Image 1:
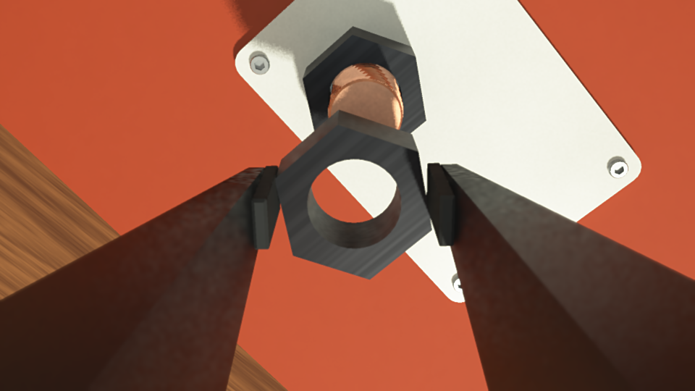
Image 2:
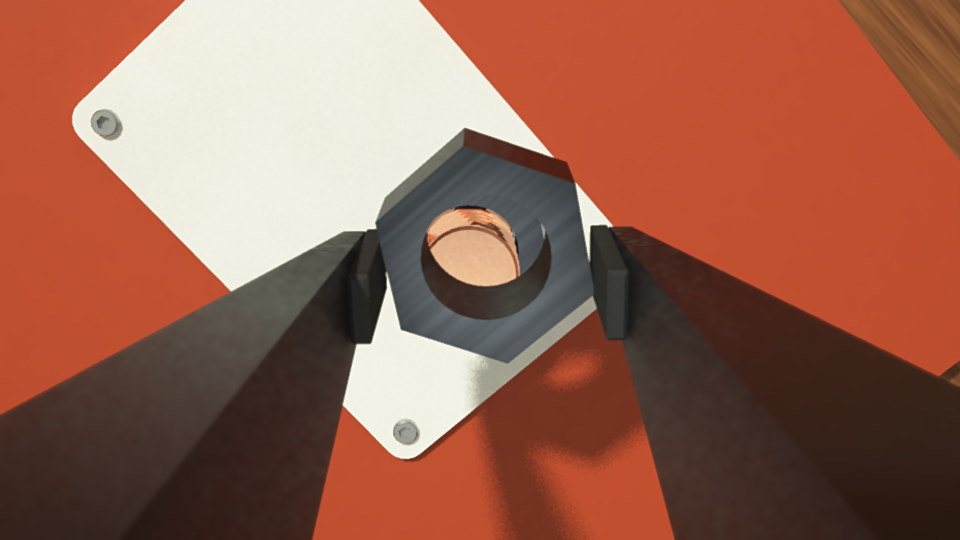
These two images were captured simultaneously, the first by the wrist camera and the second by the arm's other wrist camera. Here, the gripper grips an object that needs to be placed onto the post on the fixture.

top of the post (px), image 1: (365, 116)
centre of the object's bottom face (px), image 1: (353, 182)
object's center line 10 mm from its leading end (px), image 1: (354, 198)
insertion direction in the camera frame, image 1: [0.01, -0.36, 0.93]
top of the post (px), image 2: (469, 275)
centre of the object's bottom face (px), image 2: (485, 229)
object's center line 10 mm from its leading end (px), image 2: (486, 250)
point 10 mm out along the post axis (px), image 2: (469, 293)
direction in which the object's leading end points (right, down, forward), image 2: [0.00, -0.30, 0.95]
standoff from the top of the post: 12.5 mm
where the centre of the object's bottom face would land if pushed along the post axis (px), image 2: (484, 211)
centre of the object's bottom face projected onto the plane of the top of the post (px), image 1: (354, 162)

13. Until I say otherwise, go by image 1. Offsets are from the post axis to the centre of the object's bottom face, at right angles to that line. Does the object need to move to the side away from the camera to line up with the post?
No

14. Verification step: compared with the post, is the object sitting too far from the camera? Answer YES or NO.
YES

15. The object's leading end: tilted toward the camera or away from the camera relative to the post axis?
away

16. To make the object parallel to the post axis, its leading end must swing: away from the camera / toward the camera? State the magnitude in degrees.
toward, 3.2°

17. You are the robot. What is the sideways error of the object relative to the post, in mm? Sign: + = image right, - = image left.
-2.5 mm

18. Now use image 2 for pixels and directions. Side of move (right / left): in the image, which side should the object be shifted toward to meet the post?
Left
